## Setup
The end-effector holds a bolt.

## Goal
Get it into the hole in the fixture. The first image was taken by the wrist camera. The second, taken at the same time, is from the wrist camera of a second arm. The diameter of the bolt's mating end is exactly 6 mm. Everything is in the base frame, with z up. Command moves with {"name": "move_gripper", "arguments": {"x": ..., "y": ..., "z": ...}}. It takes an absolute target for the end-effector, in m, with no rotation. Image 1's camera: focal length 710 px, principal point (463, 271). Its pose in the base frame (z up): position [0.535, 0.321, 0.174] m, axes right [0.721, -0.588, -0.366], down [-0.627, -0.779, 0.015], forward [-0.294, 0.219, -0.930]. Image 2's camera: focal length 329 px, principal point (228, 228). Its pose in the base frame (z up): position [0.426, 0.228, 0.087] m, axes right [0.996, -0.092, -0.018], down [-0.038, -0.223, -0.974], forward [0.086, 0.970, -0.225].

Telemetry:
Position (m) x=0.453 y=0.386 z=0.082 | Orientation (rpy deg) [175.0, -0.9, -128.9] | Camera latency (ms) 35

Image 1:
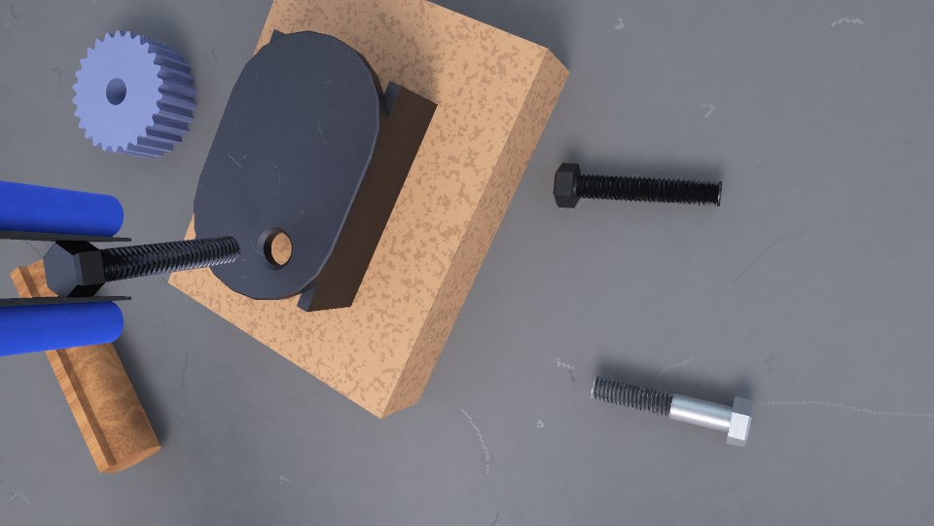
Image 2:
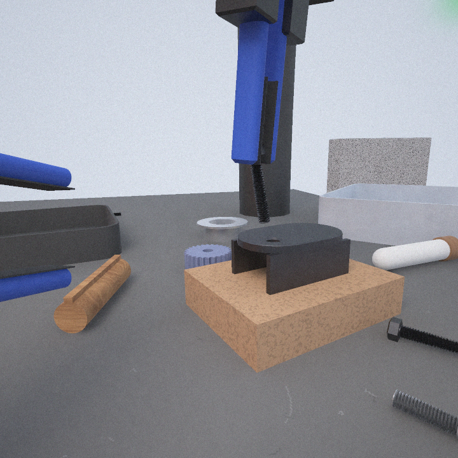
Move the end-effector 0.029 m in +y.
{"name": "move_gripper", "arguments": {"x": 0.453, "y": 0.415, "z": 0.082}}
